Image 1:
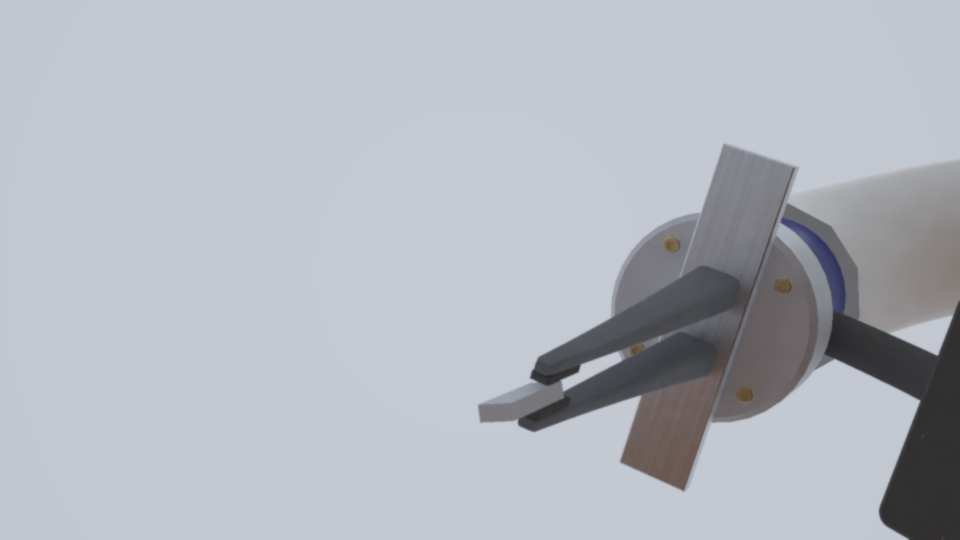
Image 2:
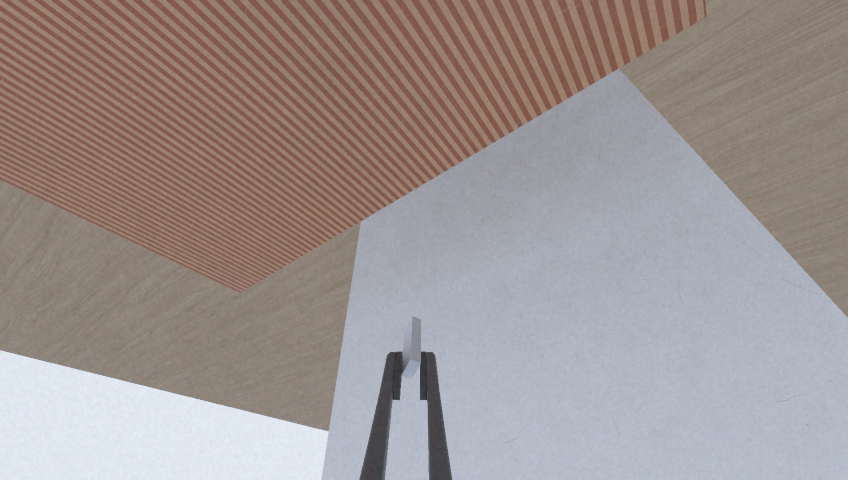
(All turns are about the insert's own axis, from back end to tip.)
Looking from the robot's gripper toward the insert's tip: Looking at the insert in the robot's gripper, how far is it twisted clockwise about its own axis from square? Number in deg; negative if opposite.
26
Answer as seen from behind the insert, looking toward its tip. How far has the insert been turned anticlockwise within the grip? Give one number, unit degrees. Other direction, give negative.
-26
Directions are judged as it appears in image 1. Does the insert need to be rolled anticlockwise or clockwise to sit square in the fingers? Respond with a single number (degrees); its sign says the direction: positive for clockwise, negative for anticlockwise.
26
